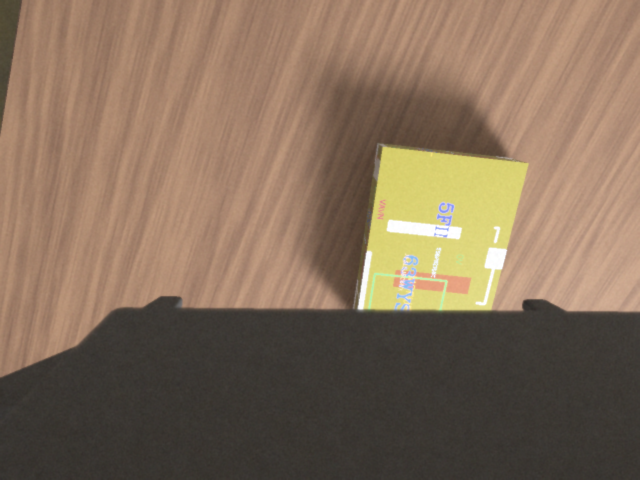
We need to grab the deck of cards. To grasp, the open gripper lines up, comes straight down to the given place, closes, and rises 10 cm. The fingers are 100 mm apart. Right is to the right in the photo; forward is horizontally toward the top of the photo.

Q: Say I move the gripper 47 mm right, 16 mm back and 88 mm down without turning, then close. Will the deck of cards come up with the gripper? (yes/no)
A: yes

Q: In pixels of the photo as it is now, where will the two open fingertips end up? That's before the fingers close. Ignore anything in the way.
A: (333, 253) and (532, 254)

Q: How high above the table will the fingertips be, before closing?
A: 15 mm
